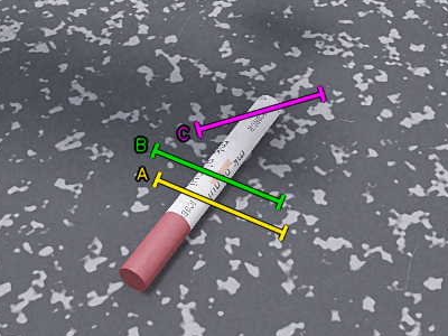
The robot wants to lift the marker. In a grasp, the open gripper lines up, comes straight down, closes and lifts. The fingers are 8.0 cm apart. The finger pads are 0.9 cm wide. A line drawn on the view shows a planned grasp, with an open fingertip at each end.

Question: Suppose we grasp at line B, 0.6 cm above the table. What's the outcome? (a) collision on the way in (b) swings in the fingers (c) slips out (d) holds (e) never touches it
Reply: d
